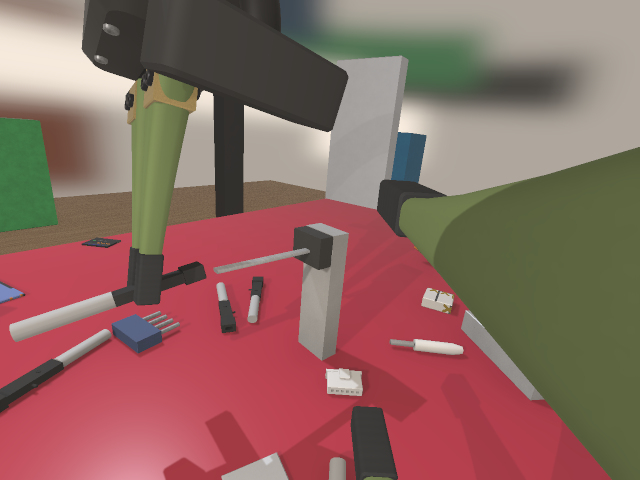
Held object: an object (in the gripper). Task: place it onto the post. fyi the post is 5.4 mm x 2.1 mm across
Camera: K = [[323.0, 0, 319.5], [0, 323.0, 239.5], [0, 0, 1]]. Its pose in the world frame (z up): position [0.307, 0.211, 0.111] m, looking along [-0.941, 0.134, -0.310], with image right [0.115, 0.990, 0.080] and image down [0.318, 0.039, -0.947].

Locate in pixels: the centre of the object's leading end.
(202, 269)
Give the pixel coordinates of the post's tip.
(215, 270)
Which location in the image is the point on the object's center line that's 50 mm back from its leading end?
(82, 309)
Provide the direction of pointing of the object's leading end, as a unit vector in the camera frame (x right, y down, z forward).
[0.79, -0.29, 0.54]
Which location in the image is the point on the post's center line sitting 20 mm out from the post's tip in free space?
(173, 280)
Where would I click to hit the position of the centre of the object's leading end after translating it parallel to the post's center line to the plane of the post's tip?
(211, 267)
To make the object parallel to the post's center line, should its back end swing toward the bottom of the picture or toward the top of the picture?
Up
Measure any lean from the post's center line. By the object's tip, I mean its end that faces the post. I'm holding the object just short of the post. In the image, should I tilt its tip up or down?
Down
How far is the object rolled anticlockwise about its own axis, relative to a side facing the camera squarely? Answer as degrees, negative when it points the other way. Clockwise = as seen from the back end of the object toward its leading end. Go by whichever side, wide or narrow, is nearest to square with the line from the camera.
-16.3
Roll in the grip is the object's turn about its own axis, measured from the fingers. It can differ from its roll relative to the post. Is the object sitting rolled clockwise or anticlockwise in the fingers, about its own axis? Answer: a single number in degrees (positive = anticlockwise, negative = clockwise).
0.5
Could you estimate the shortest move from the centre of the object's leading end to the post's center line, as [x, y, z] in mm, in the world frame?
[4.5, 3.1, 0.3]
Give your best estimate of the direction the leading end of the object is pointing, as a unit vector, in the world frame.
[-0.50, 0.85, 0.17]
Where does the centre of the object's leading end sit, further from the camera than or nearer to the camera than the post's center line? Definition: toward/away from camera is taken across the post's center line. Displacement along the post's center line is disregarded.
Further
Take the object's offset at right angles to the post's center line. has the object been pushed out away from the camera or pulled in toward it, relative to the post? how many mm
pushed out away from the camera, 5 mm
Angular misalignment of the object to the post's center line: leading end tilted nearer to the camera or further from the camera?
Nearer
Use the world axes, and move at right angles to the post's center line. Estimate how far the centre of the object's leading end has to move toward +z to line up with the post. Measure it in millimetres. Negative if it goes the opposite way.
0
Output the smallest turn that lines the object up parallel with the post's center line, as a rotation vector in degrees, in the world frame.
[-8, -6, 4]
